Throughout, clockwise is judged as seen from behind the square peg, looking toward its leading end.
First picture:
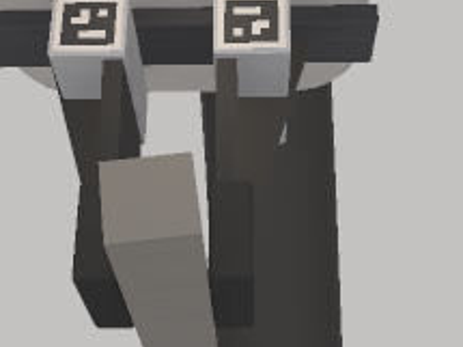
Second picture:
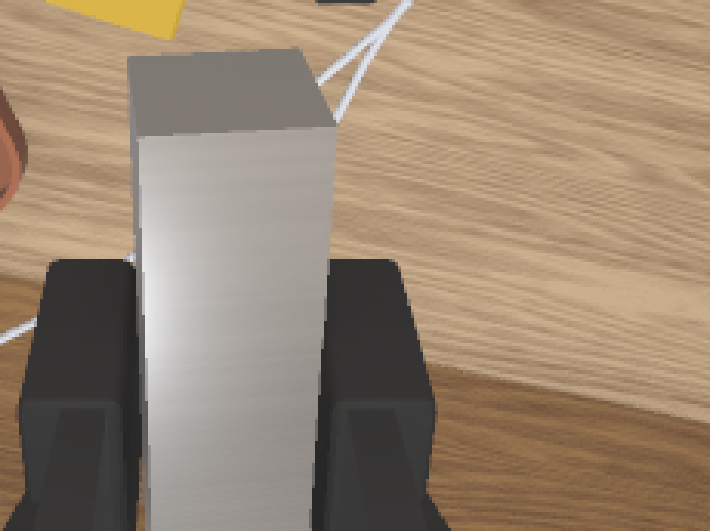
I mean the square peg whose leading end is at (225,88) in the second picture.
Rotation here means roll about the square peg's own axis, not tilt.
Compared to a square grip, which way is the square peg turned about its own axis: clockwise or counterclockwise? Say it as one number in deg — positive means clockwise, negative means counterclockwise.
+7
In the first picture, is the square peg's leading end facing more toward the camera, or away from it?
Toward
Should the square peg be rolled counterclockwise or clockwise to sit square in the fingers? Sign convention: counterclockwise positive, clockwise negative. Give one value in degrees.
+7
